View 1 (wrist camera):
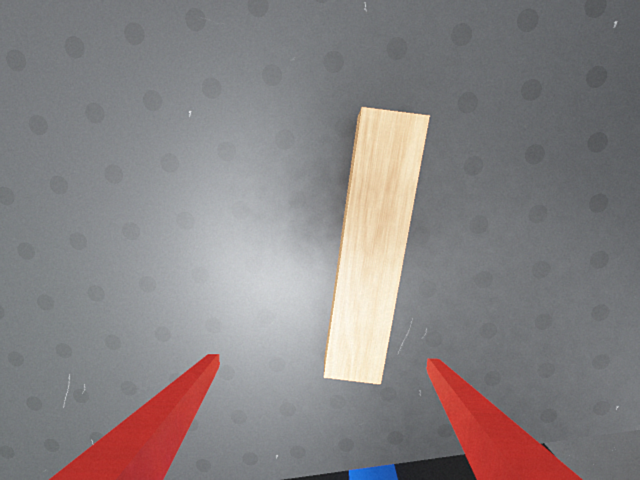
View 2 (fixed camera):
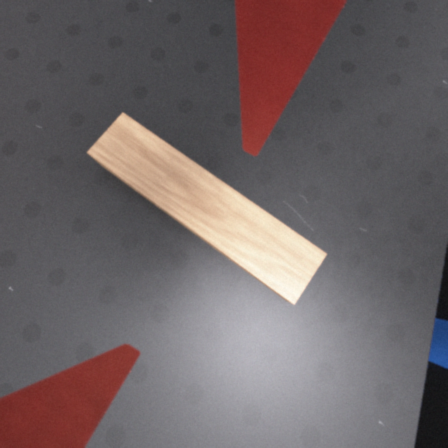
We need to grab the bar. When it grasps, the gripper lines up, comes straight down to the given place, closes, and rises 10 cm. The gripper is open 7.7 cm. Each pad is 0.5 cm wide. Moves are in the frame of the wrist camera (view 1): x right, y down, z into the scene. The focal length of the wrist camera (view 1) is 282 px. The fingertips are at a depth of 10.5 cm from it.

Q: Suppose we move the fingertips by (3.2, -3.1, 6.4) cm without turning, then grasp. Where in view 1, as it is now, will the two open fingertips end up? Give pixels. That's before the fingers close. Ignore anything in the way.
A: (310, 262) and (439, 264)

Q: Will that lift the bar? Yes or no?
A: No
